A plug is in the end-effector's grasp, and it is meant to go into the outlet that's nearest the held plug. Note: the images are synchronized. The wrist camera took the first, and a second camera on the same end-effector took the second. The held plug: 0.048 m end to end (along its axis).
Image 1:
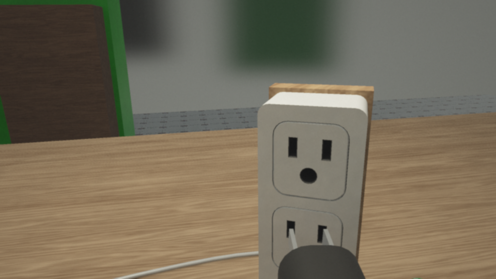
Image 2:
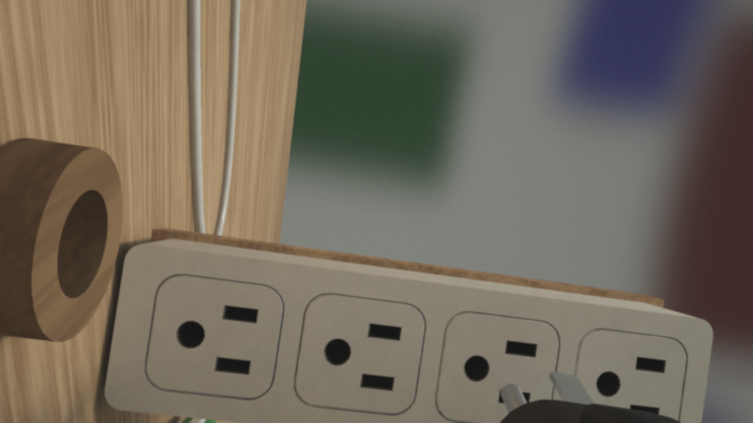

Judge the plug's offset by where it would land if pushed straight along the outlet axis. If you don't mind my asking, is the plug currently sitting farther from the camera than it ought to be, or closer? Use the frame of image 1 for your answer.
closer

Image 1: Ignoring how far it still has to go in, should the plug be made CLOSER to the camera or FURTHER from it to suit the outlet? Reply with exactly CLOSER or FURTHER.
FURTHER

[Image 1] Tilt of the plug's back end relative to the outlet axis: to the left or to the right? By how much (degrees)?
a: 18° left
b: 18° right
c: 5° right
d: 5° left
b

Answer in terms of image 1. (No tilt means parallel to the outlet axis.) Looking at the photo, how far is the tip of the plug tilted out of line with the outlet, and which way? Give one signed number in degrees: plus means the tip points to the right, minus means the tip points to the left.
-18°

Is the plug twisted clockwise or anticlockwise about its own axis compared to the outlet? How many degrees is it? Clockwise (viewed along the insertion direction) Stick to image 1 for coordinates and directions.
2° clockwise

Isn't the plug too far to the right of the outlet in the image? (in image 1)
Yes

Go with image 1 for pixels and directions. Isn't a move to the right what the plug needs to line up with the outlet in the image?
No
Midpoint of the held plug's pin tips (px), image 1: (306, 247)
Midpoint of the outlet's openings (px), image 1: (305, 242)
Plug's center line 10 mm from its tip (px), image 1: (311, 264)
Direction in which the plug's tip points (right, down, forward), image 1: [-0.01, -0.33, 0.94]
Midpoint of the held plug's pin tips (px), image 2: (533, 394)
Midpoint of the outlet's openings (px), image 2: (498, 371)
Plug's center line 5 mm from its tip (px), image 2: (540, 408)
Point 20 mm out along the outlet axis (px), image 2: (528, 397)
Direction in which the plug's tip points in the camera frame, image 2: [-0.03, -0.30, 0.95]
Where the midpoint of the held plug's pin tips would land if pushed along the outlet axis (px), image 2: (517, 380)
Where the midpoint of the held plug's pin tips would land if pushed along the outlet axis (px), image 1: (310, 232)
